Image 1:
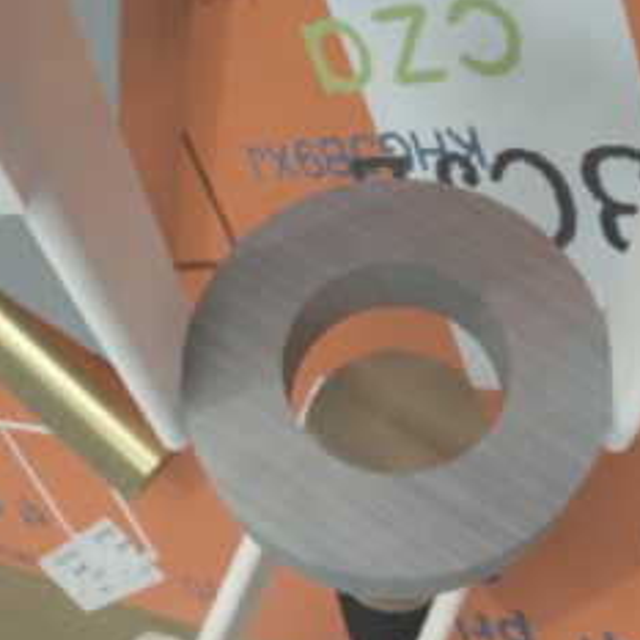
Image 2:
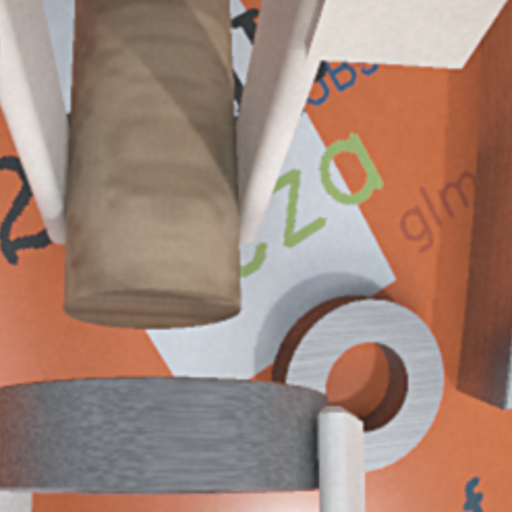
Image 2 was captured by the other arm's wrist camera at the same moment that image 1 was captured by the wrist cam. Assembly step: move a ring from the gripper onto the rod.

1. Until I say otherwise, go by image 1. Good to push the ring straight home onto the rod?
Yes. It's lined up and straight, so slide it straight on.
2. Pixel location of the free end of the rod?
(396, 436)
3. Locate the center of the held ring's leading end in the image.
(396, 402)
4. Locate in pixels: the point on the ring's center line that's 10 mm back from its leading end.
(396, 368)
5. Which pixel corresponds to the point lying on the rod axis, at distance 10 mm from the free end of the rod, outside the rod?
(396, 408)
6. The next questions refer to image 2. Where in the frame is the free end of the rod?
(152, 311)
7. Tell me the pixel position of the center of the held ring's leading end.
(152, 402)
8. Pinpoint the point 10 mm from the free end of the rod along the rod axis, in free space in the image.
(152, 387)
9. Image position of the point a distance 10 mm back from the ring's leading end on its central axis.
(152, 481)
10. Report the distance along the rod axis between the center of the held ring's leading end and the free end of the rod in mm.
11.9 mm
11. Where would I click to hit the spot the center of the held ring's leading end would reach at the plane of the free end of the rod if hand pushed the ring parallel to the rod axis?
(152, 311)
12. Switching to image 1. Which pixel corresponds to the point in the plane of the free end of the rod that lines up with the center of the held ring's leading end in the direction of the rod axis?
(396, 436)
